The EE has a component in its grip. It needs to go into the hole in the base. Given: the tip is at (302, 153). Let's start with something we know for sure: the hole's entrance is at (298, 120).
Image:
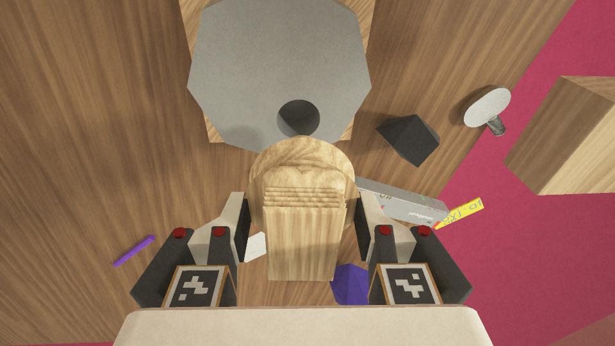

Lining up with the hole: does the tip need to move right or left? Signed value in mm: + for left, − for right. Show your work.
Tip at (302, 153), hole at (298, 120)
Gap along the axis ≈ 28.2 mm
Pushed straight in, it lands at (298, 128)
Its miss has a component of 1.7 px left
Scale that way ≈ 1.55 px/mm
Offset = 1.7 / 1.55 = 1.1 mm
Answer: -1.1
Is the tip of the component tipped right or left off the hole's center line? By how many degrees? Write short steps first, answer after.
Tip at (302, 153)
50 mm back along its center line: (302, 218)
If it were straight, that would be at (312, 220)
The difference has a component of 9.4 px left
At about 2.27 px/mm, that's 9.4 / 2.27 = 4.1 mm
Its back end leans asin(4.1 / 50) = 5° that way, so its tip points right
Answer: Right, 5°
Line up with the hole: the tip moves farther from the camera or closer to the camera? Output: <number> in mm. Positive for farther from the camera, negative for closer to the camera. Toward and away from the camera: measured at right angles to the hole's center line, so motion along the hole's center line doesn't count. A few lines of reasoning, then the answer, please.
Tip at (302, 153), hole at (298, 120)
Gap along the axis ≈ 28.2 mm
Pushed straight in, it lands at (298, 128)
Its miss has a component of 8.1 px farther from the camera
Scale that way ≈ 1.36 px/mm
Offset = 8.1 / 1.36 = 6.0 mm
Answer: -6.0
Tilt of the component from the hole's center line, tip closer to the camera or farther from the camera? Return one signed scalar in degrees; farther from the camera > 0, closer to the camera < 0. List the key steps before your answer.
If it were straight, the component would be seen about 37° from end-on
It's seen about 34° from end-on
Its back end leans 37 - 34 = 3° closer to the camera, so its tip points farther from the camera
Answer: +3
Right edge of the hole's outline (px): (320, 116)
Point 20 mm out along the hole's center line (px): (301, 137)
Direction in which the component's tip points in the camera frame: [-0.01, -0.63, 0.77]
